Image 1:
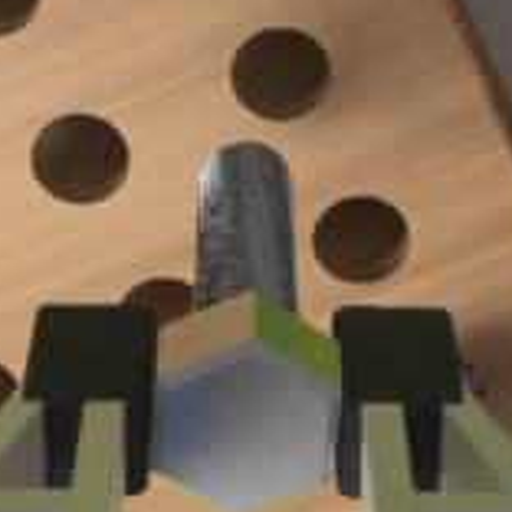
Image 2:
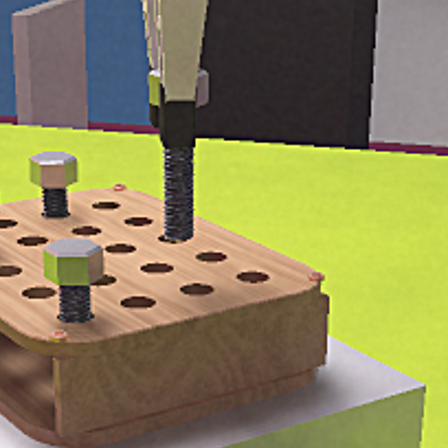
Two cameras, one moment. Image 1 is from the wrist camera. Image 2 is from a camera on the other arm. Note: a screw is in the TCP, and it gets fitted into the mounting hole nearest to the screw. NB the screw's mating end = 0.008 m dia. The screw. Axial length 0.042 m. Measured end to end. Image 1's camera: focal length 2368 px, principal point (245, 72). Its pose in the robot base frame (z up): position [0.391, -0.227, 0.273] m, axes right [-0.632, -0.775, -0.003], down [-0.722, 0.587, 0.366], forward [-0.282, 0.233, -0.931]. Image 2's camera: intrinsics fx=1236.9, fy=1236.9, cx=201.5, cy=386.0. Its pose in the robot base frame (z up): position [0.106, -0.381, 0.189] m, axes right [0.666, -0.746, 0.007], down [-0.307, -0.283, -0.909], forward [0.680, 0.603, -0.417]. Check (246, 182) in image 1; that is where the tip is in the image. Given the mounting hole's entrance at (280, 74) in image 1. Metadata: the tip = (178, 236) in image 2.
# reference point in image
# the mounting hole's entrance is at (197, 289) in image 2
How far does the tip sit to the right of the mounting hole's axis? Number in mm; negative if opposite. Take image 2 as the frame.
-4.8

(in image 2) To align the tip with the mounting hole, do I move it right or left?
Right

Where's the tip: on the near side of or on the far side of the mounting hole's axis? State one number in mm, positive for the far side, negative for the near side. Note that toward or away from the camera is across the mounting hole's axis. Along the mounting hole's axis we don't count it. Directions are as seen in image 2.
2.3

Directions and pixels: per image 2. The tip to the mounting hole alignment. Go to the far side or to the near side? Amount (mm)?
Near side, 2.3 mm
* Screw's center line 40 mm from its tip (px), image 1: (244, 423)
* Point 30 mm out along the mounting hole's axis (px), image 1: (285, 218)
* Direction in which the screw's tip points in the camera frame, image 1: [0.00, -0.37, 0.93]
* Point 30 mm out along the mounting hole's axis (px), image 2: (197, 175)
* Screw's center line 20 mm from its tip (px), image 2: (178, 159)
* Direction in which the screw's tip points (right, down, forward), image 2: [-0.01, 0.91, 0.42]
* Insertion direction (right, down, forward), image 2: [-0.01, 0.91, 0.42]
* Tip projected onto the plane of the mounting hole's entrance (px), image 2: (178, 286)
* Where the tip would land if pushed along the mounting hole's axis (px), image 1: (246, 120)
